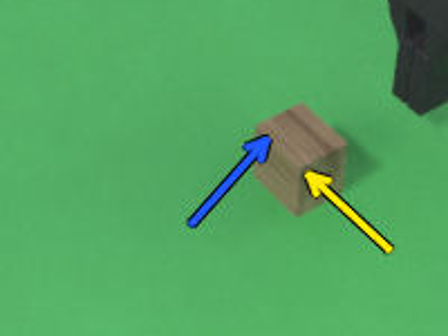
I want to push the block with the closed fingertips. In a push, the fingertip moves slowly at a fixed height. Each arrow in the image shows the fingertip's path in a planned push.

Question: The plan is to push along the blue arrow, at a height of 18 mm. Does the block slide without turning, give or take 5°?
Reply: No.
